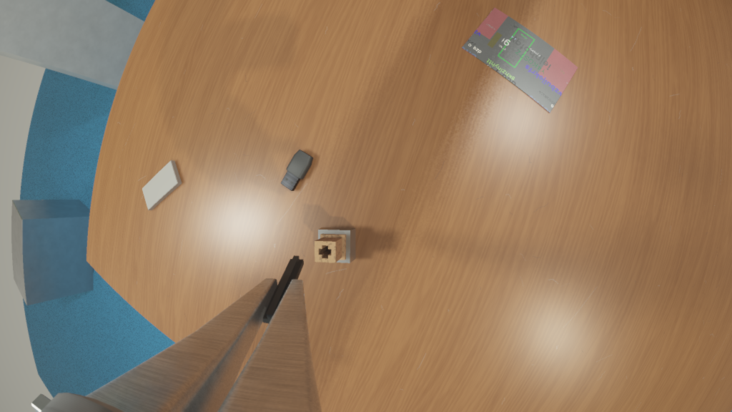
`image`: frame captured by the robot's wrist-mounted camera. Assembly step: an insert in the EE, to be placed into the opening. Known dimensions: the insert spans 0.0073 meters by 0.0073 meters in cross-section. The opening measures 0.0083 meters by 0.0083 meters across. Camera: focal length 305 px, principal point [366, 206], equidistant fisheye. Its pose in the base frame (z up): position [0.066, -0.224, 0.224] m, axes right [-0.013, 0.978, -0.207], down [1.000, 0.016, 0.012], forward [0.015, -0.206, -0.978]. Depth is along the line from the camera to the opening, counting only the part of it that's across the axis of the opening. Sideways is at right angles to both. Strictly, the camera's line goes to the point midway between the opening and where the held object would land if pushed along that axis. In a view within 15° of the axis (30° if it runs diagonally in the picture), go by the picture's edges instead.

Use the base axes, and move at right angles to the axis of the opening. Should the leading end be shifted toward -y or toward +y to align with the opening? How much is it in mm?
+y, 7 mm

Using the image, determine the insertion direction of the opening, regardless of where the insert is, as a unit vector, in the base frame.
[0.00, -0.08, -1.00]

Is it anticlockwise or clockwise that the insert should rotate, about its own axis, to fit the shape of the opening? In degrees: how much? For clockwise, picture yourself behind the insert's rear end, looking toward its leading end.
0 deg

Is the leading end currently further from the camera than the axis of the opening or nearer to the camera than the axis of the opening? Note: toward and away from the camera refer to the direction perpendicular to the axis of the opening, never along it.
Further

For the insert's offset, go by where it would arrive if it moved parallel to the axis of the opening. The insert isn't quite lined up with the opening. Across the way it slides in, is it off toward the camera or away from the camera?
away

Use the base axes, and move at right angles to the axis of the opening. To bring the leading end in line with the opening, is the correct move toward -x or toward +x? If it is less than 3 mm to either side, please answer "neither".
neither

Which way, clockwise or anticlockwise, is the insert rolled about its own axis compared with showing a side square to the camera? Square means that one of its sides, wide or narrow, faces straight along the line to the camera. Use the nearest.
Anticlockwise

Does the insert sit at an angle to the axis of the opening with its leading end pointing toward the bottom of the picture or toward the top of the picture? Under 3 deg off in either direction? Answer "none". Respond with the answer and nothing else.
Up

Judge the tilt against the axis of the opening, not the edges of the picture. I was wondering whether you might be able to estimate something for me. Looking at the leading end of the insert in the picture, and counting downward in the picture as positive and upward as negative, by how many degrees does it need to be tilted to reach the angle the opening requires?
+19°

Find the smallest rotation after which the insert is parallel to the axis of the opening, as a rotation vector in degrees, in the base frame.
[5, -19, 2]
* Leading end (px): [297, 261]
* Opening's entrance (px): [324, 251]
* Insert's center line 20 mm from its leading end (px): [288, 281]
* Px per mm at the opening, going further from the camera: 1.5
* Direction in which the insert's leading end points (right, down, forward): [0.03, -0.34, 0.94]
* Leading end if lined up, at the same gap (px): [309, 261]
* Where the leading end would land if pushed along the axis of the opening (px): [314, 251]
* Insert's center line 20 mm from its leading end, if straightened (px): [283, 268]
